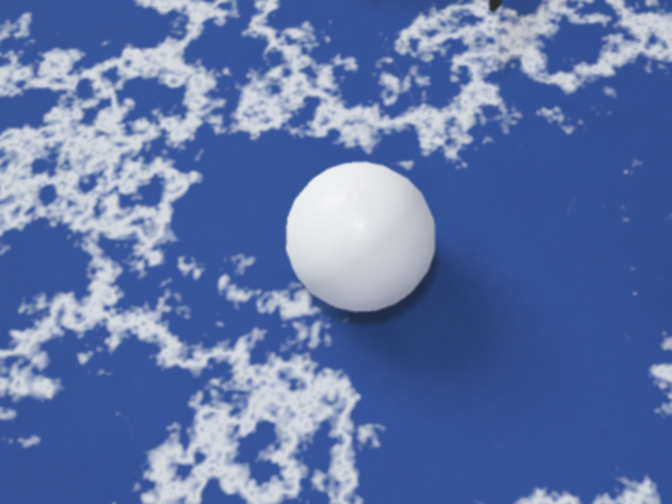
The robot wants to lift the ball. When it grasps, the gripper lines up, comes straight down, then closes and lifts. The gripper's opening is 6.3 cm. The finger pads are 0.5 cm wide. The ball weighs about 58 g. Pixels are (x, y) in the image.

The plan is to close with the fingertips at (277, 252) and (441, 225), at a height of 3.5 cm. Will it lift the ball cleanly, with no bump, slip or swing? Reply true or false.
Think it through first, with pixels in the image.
Way in: clear.
The fingers overlap it by 2.2 cm from their tips.
Width at the pads: 5.4 cm
Once gripped, the pads press on it about 15° from head-on.
Weight: about 58 g
Center of mass: (361, 237), 0.5 cm horizontally from the middle of where it's gripped
The pads can hold that.
Answer: true
